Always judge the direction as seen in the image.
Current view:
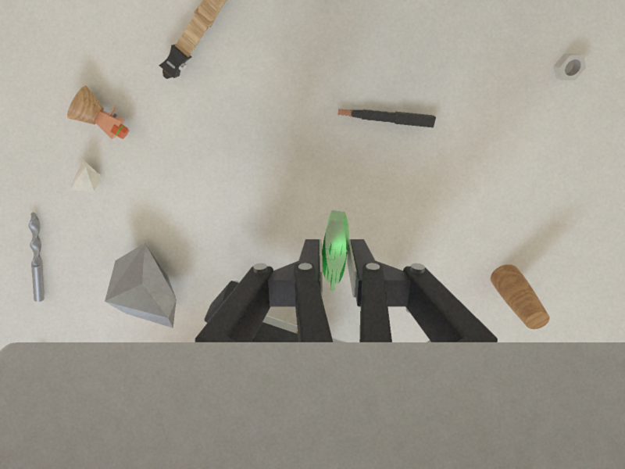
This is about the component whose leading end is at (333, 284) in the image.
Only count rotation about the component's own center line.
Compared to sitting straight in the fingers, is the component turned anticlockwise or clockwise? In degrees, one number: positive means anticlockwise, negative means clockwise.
-9.5

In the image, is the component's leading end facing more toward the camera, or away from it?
away
